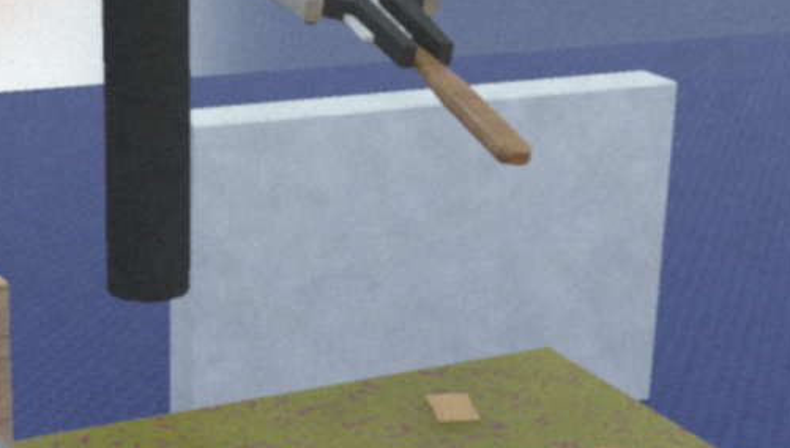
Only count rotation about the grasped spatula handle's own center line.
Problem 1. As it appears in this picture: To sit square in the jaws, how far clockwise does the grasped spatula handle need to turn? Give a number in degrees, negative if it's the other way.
-5
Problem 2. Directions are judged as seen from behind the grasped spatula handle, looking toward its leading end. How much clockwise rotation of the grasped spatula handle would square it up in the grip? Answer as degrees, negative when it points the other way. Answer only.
+5
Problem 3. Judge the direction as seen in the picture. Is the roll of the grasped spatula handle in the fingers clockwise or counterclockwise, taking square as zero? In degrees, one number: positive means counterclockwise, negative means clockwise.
-5
